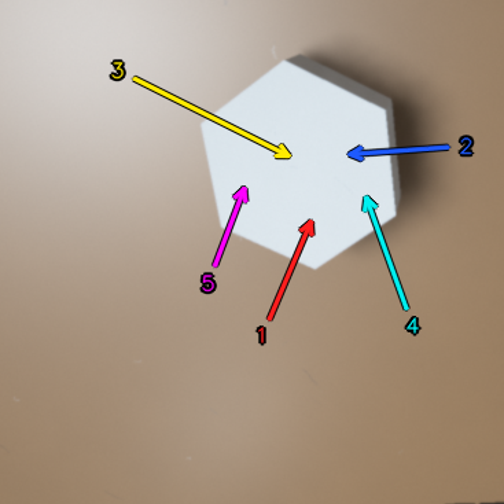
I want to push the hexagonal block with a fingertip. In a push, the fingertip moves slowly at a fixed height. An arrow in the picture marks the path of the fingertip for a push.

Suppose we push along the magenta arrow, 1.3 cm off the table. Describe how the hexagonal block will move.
It slides, and turns clockwise by about 15° (seen from above).
